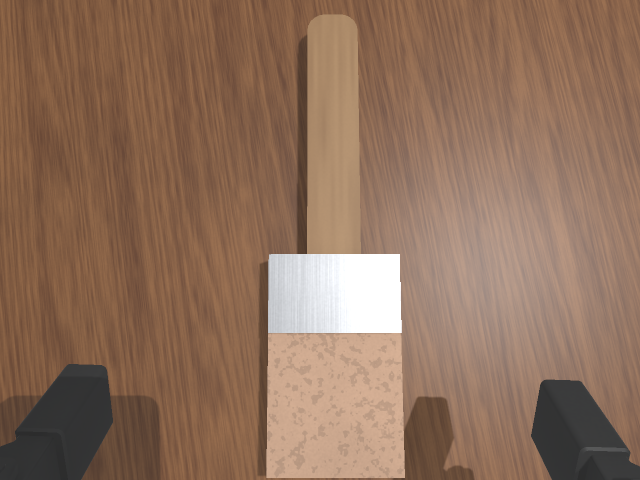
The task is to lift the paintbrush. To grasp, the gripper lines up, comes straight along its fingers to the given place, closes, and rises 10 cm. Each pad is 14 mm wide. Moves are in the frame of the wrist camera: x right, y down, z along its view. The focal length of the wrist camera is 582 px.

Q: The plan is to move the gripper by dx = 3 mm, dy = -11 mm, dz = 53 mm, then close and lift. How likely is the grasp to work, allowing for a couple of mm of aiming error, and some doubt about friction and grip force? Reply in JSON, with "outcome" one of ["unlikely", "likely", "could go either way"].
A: {"outcome": "likely"}

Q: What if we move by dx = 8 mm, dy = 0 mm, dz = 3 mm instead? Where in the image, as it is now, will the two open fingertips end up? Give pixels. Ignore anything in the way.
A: [146, 391] and [561, 405]

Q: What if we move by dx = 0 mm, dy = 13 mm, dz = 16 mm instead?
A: [132, 427] and [512, 440]
